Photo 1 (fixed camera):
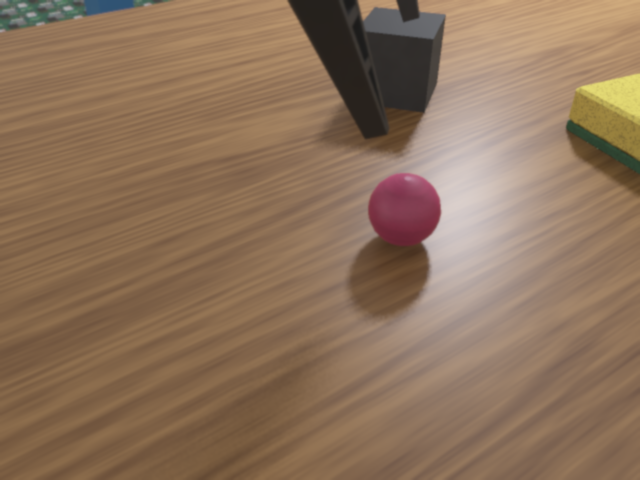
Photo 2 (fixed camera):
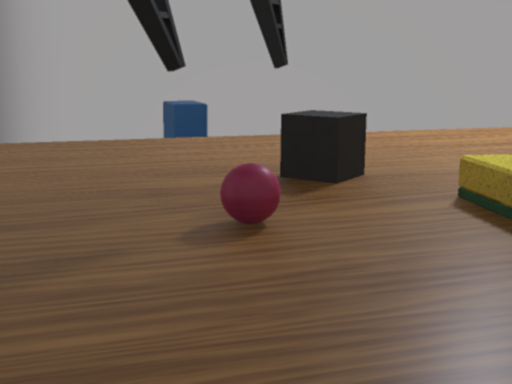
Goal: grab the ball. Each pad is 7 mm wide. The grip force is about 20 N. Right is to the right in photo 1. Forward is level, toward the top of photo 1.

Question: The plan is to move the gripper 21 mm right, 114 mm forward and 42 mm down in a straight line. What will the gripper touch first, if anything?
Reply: The plastic cube
